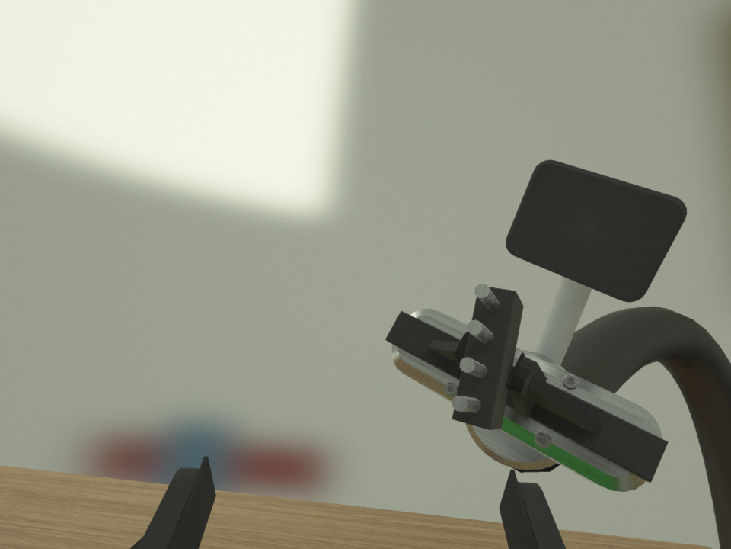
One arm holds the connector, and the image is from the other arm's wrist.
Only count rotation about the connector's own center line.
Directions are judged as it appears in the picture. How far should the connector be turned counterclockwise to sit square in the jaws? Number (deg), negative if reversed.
-15

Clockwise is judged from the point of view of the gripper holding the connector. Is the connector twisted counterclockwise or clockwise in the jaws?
Clockwise
